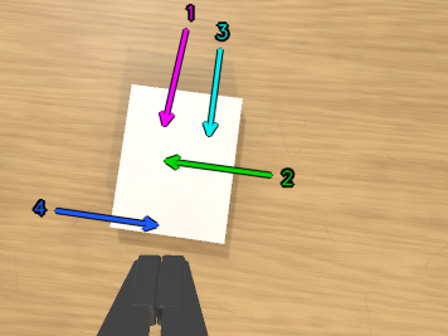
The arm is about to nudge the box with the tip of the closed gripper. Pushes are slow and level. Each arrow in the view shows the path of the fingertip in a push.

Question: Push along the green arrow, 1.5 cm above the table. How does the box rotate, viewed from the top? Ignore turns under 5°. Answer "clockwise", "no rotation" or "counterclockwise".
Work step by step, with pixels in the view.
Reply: The push goes from (270, 175) to (167, 161).
In the view, it goes mostly left.
The center of mass is at (177, 163).
The push's line passes through the center of mass.
Pushing left, through the center of mass, slides it with almost no turn.
Answer: no rotation
